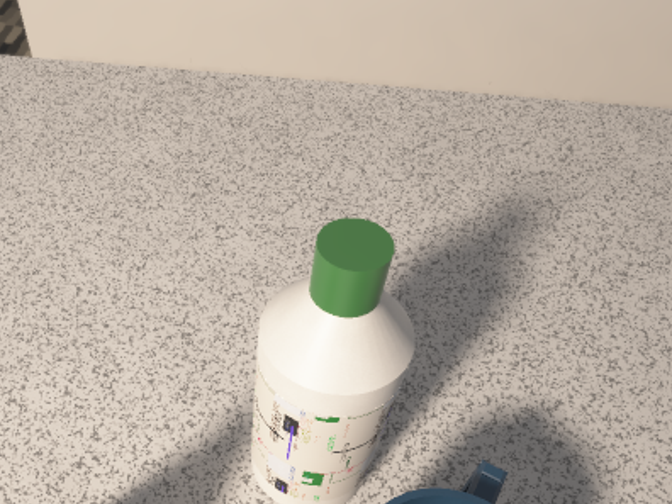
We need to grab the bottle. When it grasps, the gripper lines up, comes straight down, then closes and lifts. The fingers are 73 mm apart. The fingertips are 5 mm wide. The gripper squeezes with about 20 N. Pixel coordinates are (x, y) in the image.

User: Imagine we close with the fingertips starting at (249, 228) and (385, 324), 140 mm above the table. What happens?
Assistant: It's held firmly, and lifts cleanly.
